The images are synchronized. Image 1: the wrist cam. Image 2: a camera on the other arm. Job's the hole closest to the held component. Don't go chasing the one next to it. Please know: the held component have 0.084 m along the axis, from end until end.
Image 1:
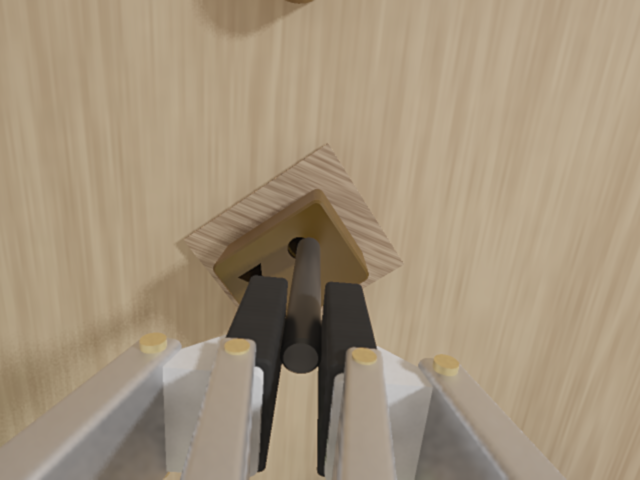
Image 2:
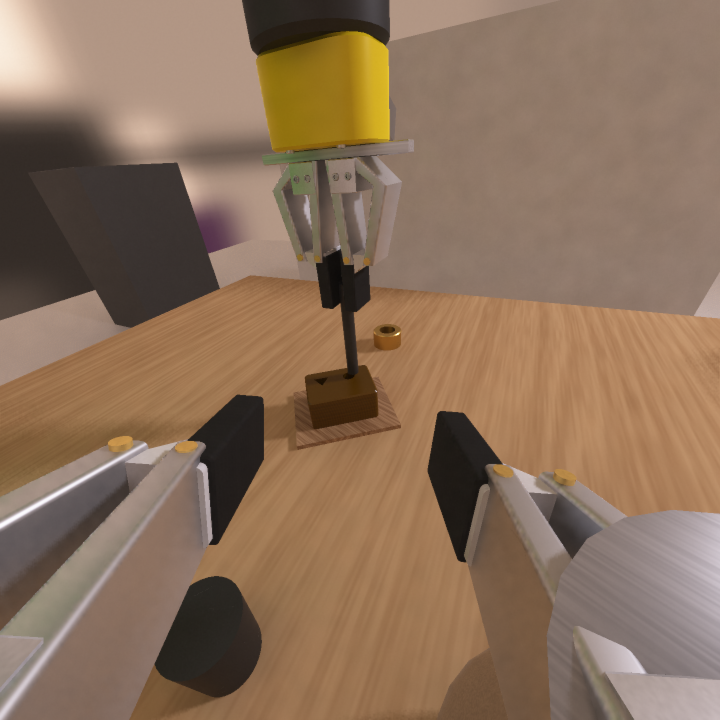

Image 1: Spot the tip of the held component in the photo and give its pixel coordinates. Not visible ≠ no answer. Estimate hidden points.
x=308, y=247
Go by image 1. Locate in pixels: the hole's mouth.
x=299, y=248
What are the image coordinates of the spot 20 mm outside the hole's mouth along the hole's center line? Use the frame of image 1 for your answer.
x=296, y=264
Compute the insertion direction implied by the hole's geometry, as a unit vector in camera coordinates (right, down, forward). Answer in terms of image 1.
[0.00, -0.30, 0.96]
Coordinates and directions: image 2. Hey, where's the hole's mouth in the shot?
x=348, y=375
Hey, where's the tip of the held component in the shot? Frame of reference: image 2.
x=353, y=372
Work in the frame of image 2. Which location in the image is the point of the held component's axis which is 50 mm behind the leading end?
x=348, y=322
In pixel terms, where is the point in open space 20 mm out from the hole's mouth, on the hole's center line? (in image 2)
x=346, y=357
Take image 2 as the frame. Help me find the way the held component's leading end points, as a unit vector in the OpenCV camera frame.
[0.06, 0.82, 0.57]
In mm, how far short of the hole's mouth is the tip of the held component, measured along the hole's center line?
3.7 mm
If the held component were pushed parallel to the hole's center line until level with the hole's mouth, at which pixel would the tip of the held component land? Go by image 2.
x=353, y=375
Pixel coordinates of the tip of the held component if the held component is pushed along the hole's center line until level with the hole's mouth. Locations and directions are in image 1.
x=309, y=245
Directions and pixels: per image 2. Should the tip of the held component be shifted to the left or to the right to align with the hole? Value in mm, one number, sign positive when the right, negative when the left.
-4.5
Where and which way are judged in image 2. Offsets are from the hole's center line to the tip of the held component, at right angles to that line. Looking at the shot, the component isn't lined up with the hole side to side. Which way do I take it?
Left
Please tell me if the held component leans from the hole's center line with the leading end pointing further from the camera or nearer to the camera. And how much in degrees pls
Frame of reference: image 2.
0°
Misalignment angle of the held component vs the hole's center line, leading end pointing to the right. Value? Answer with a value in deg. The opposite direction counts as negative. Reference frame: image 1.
0
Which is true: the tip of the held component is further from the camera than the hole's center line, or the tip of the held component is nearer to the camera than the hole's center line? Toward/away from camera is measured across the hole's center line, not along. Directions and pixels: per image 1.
nearer
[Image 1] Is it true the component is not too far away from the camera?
Yes
